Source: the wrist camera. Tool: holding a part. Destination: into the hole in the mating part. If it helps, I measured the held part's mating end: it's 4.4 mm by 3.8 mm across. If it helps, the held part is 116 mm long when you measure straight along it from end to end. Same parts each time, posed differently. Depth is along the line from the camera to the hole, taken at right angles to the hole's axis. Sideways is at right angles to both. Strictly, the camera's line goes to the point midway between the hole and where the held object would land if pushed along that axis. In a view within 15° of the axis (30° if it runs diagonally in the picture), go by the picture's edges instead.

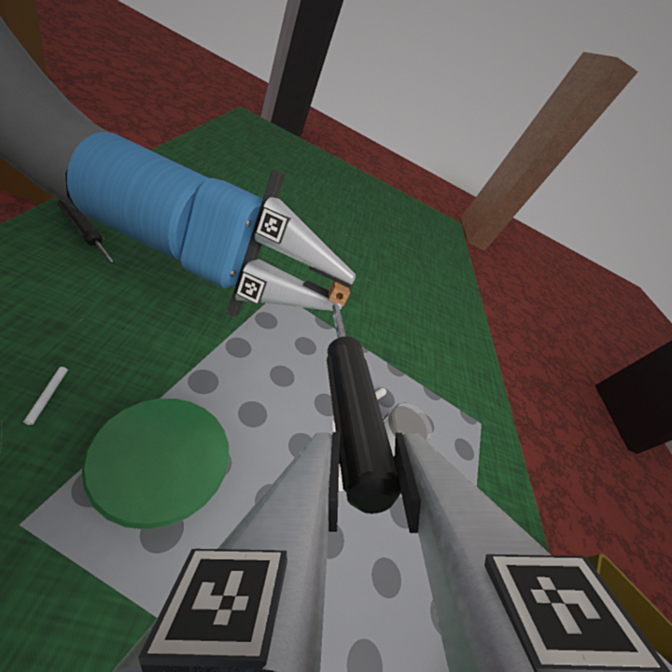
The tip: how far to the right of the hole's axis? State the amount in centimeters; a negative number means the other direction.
-0.29
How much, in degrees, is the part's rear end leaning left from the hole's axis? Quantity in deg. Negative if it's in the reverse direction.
-4
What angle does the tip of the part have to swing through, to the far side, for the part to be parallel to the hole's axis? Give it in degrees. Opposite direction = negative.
11

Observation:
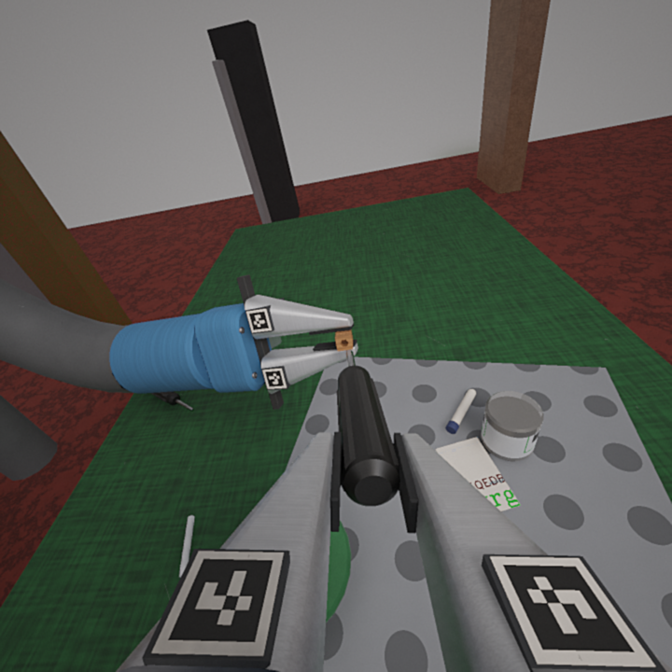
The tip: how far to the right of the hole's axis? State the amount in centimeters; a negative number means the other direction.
0.32
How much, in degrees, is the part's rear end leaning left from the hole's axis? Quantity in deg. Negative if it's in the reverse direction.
-3
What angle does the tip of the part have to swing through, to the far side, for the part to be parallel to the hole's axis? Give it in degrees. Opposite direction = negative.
0

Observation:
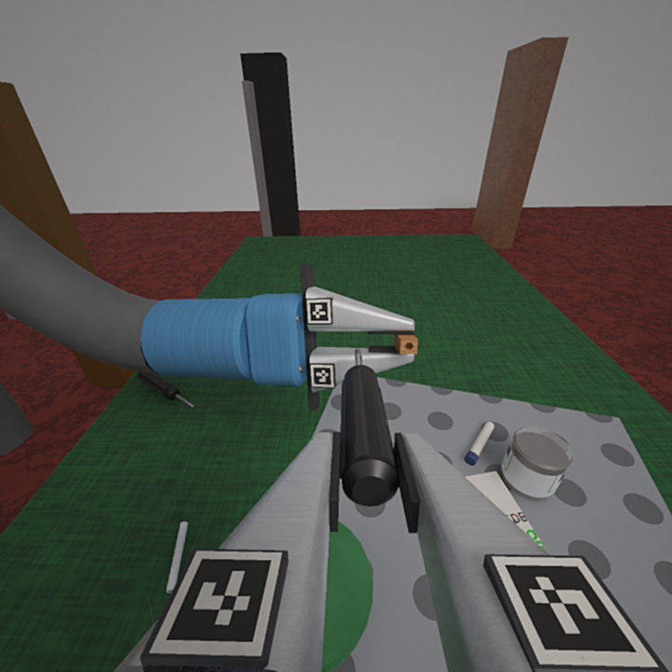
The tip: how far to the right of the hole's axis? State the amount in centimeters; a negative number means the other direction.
-2.87
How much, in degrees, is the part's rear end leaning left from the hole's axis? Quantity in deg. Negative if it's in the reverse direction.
4
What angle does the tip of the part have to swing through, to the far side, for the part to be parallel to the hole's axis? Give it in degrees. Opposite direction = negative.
4

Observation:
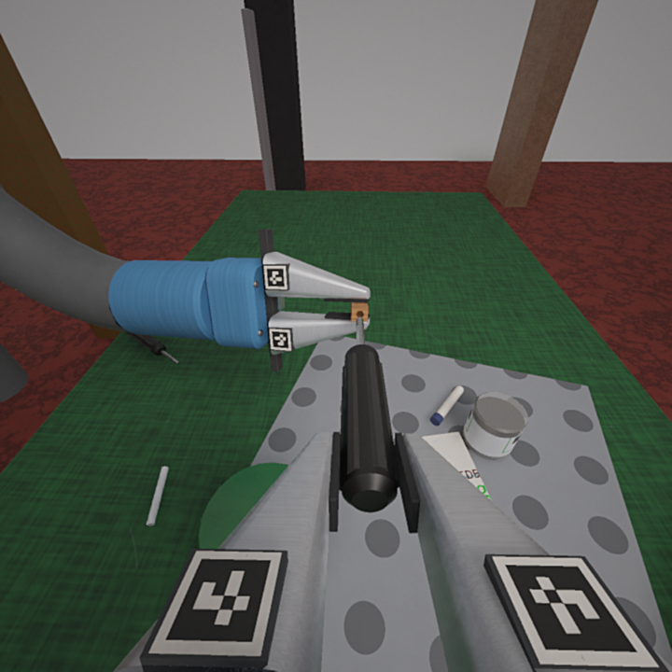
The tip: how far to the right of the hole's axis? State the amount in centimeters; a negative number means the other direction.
-0.05
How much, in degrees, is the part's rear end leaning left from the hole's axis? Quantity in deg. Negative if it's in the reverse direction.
2
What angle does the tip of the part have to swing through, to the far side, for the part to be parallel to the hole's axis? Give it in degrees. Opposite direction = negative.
10

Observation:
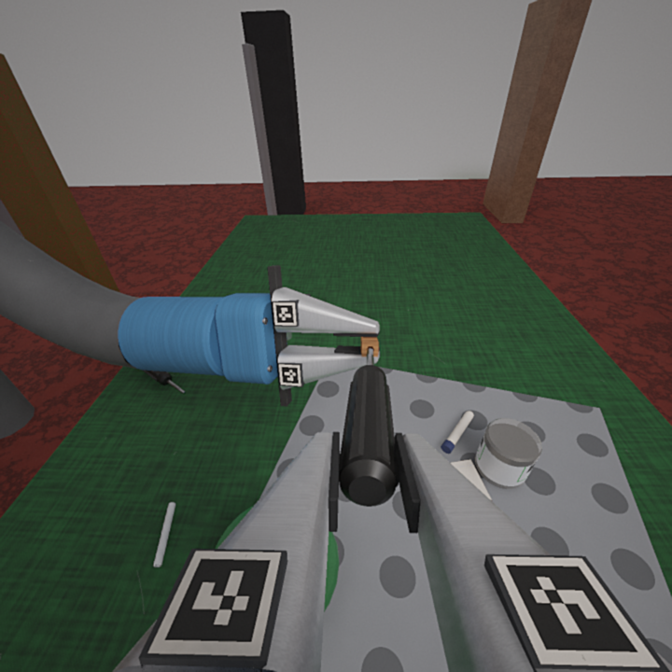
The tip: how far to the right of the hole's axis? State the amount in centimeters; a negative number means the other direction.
-0.01
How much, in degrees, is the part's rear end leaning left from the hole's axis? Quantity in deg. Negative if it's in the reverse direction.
4

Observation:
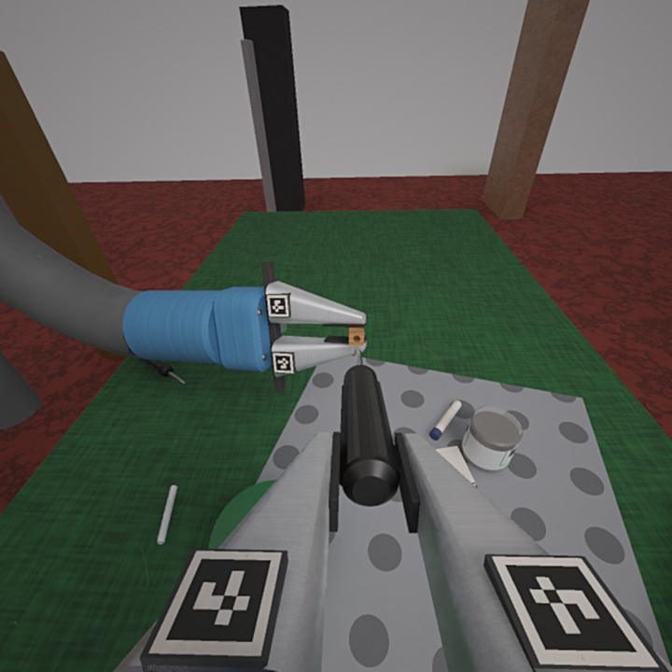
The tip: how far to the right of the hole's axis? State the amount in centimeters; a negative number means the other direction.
0.00
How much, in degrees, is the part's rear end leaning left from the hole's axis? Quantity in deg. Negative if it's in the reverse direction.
0
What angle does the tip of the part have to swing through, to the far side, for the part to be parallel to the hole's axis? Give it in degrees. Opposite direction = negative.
0

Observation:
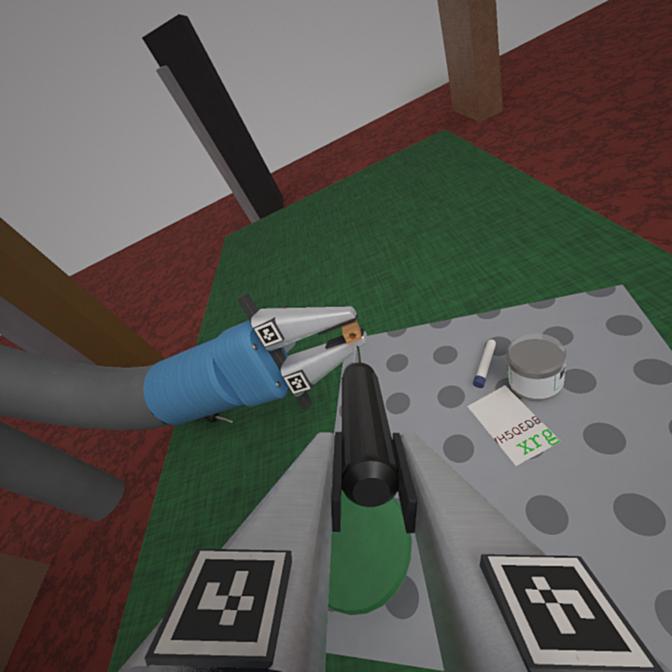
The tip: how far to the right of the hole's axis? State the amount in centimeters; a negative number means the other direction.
0.12
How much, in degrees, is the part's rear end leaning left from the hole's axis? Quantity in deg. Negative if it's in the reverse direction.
1
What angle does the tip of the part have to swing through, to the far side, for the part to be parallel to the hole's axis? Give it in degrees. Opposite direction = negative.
-3
